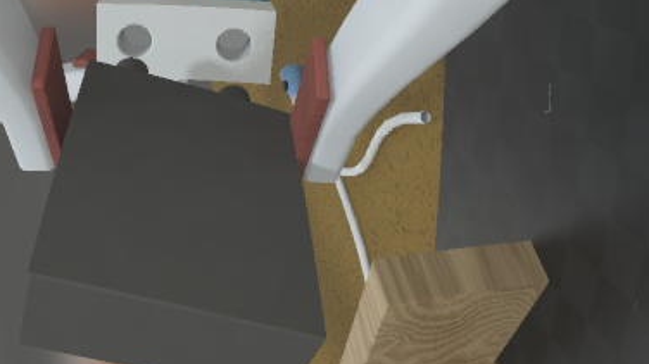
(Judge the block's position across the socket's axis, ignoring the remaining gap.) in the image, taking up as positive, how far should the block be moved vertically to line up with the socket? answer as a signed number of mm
+6 mm
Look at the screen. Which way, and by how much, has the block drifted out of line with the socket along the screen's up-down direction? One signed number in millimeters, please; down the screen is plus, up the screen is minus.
+6 mm
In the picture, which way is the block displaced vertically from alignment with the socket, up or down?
Down
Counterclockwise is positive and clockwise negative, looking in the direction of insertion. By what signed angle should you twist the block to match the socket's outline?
+15°
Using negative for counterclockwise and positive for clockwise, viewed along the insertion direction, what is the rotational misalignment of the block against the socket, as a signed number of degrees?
+15°
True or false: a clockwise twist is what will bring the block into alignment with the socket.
False
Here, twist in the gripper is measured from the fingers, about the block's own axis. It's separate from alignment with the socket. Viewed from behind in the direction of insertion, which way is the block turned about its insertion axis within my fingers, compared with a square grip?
Clockwise
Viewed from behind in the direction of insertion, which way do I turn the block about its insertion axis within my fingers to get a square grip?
Anticlockwise
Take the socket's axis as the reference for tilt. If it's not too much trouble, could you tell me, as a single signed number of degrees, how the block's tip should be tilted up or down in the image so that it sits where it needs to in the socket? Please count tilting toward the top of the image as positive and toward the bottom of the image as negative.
-13°
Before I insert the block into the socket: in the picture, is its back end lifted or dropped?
Dropped
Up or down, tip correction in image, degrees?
Down 13°
